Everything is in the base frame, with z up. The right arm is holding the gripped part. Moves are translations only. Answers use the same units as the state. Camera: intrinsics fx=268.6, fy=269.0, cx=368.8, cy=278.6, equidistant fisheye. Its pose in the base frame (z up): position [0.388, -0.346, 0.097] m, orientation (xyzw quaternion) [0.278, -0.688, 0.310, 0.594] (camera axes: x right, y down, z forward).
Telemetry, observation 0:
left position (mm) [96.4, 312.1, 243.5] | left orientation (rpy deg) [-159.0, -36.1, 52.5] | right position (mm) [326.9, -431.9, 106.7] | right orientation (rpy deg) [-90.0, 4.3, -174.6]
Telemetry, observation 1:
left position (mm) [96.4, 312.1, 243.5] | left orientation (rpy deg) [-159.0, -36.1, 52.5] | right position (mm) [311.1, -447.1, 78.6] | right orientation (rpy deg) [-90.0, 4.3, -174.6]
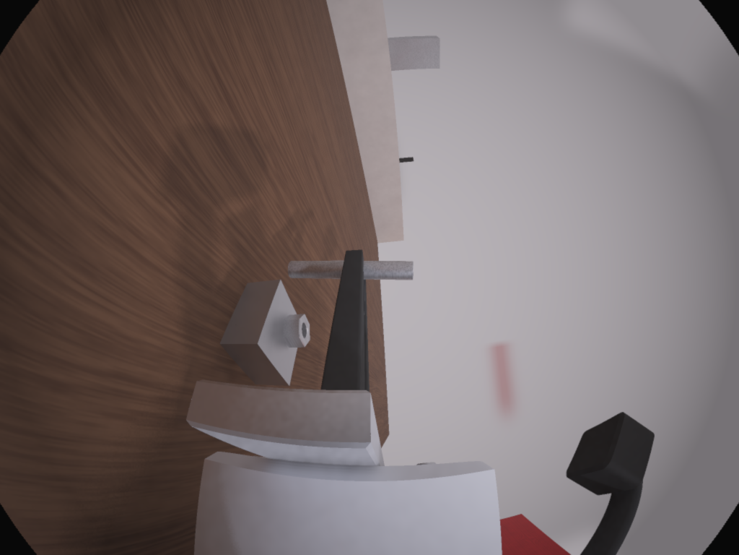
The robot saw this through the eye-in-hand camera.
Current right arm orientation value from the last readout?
[-90.0, 4.3, -174.6]
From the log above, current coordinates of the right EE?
[311.1, -447.1, 78.6]
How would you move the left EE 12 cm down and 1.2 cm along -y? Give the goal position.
[96.4, 300.1, 123.5]
